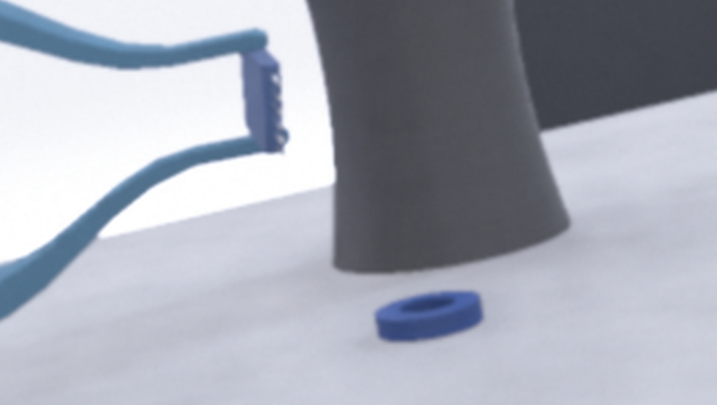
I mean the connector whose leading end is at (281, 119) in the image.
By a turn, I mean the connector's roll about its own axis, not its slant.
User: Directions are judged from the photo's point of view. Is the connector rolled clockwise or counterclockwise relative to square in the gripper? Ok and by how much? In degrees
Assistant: 10 degrees clockwise
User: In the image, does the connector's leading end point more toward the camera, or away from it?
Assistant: Toward
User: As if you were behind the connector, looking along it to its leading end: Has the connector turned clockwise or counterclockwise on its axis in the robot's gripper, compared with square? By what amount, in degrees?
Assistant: 10 degrees counterclockwise
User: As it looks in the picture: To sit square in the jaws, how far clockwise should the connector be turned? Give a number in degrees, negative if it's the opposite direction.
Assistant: -10
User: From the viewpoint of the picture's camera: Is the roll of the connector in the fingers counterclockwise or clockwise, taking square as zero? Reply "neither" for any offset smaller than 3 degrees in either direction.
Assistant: Clockwise
